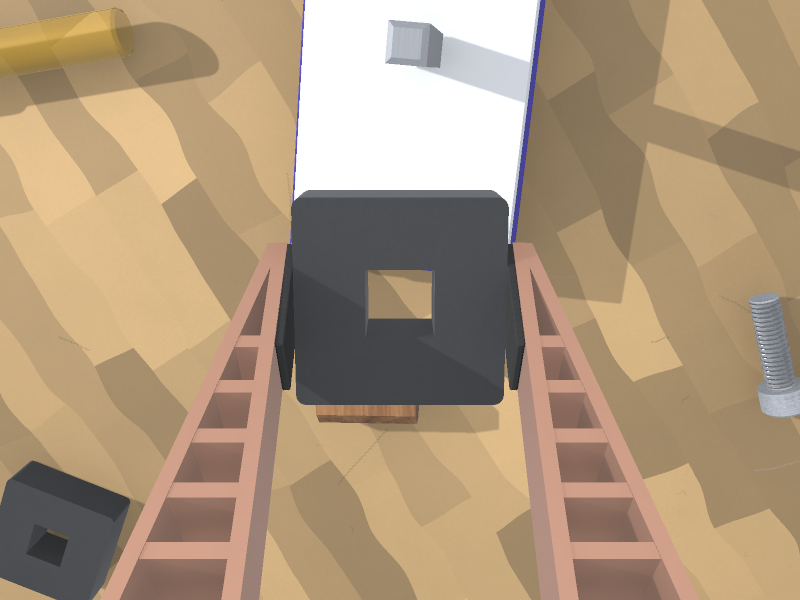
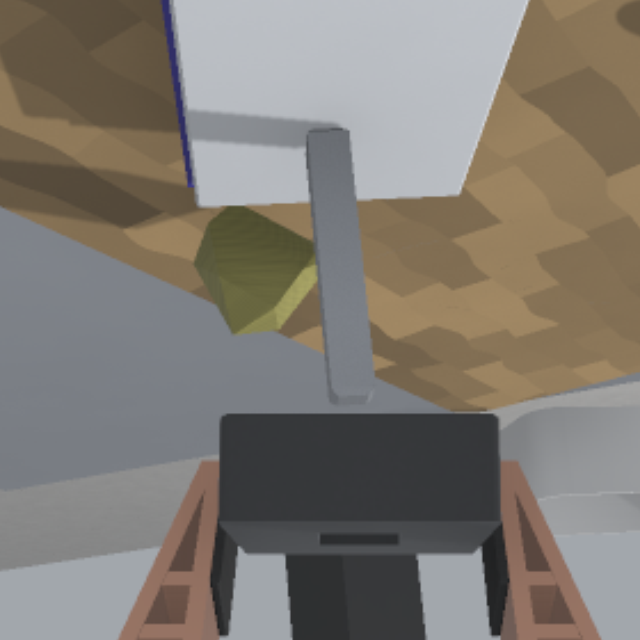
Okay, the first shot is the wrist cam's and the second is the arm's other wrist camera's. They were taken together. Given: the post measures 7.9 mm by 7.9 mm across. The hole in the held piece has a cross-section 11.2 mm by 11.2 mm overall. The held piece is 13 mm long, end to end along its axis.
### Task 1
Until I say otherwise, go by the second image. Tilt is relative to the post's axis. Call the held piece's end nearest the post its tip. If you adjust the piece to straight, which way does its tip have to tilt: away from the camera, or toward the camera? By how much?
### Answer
Away from the camera, 2 degrees
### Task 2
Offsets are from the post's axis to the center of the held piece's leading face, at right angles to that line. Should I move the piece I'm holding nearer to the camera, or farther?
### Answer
I should move it farther.
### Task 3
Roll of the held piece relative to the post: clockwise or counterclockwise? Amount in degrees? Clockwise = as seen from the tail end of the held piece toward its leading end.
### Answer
counterclockwise, 5°
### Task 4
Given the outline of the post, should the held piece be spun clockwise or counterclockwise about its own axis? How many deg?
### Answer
clockwise, 5°
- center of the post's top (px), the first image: (406, 43)
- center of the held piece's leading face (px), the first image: (400, 287)
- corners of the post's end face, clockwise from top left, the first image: (393, 26), (422, 29), (420, 59), (391, 57)
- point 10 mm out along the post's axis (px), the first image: (401, 41)
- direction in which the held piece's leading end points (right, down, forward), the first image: [0.00, -0.22, 0.98]
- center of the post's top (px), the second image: (352, 400)
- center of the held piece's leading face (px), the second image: (359, 444)
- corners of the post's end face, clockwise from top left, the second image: (338, 396), (369, 394), (366, 404), (336, 406)
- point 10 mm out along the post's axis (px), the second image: (357, 453)
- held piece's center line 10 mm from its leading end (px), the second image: (359, 516)
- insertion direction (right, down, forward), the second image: [-0.10, -0.98, 0.18]
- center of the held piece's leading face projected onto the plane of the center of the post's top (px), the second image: (346, 310)
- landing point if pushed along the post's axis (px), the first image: (409, 263)
